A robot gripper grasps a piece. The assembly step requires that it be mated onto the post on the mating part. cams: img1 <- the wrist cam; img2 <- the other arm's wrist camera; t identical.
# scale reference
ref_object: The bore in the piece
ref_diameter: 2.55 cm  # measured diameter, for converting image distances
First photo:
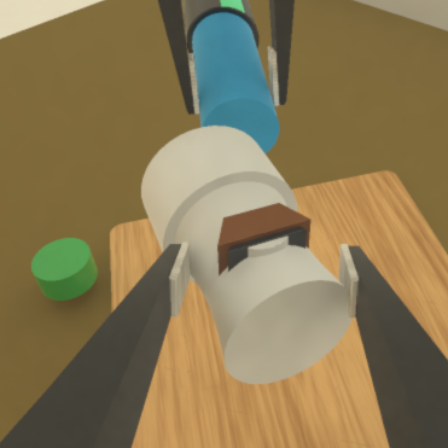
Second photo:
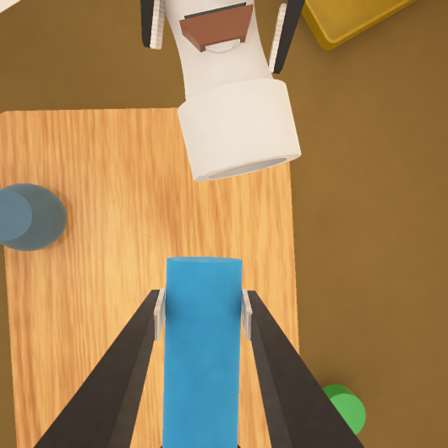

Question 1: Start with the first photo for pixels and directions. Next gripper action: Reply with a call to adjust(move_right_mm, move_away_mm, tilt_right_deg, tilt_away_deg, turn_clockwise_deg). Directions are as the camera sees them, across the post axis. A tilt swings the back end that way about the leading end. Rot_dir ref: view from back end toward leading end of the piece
adjust(12.4, 6.2, -15, 1, 0)
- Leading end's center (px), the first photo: [205, 180]
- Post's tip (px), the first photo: [241, 131]
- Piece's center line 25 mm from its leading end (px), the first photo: [238, 239]
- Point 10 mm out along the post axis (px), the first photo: [244, 150]
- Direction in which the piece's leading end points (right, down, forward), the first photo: [-0.43, -0.54, 0.72]
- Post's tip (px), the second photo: [204, 259]
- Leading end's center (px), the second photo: [247, 168]
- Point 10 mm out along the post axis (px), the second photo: [205, 228]
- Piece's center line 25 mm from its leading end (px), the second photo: [229, 89]
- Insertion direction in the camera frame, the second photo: [-0.03, 1.00, 0.02]
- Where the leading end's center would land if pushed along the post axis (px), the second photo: [244, 261]
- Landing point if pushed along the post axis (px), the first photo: [199, 121]

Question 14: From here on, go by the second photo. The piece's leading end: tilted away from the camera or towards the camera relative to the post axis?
Away

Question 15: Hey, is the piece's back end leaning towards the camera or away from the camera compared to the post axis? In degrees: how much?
2° towards
